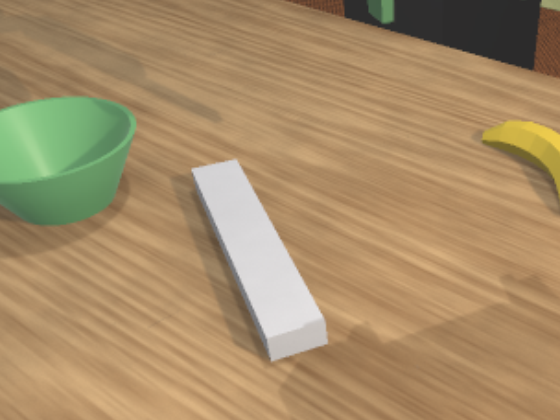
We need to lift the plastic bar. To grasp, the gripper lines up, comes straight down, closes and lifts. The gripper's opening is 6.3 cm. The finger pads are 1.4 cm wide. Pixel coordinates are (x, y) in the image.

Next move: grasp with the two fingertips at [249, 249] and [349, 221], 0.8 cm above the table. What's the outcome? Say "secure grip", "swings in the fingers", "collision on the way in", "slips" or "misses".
collision on the way in
